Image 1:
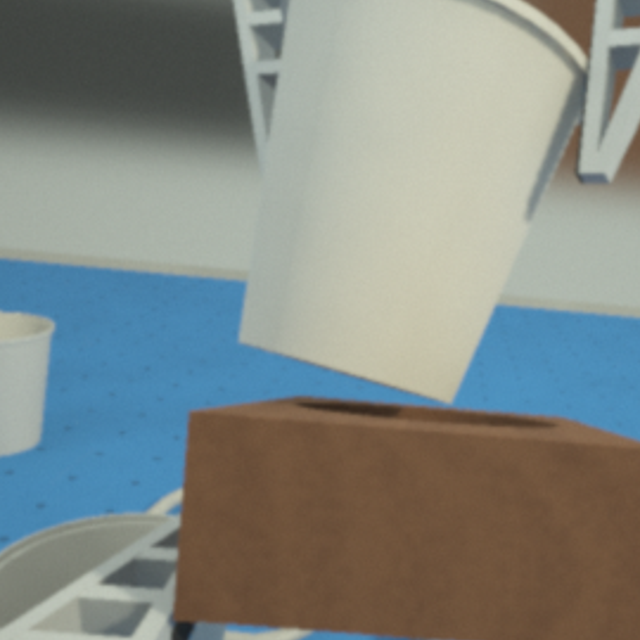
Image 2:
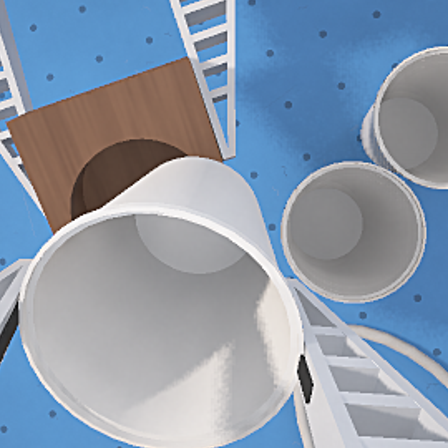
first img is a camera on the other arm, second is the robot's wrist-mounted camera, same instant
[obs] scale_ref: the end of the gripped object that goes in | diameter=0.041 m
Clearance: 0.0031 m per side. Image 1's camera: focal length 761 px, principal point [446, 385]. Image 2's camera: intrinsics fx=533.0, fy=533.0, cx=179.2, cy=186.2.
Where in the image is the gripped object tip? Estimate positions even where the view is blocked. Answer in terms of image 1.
[346, 373]
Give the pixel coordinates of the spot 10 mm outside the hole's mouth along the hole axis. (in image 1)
[432, 358]
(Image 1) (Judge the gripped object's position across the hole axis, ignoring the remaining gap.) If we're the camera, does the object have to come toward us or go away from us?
toward us
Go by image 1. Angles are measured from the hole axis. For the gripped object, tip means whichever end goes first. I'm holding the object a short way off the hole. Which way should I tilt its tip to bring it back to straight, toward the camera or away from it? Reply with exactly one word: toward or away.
away
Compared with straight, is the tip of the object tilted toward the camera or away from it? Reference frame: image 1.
The tip is tilted 2° toward the camera.
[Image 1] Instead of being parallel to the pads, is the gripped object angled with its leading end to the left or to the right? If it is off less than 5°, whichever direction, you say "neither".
Left
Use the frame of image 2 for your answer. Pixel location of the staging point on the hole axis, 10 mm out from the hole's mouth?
[140, 219]
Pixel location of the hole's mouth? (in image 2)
[142, 209]
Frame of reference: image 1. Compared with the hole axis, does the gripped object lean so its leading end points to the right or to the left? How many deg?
Left, 12°
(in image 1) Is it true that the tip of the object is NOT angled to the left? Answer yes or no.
no
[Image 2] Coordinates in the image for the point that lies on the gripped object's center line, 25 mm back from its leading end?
[183, 255]
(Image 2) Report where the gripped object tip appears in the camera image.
[195, 218]
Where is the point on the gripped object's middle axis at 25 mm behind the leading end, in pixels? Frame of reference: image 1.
[383, 247]
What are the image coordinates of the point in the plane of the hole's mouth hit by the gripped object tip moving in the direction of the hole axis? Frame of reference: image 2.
[194, 212]
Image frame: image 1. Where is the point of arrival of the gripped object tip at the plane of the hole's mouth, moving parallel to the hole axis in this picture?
[343, 405]
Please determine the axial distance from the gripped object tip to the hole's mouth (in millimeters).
6.0 mm
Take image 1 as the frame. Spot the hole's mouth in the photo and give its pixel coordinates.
[428, 414]
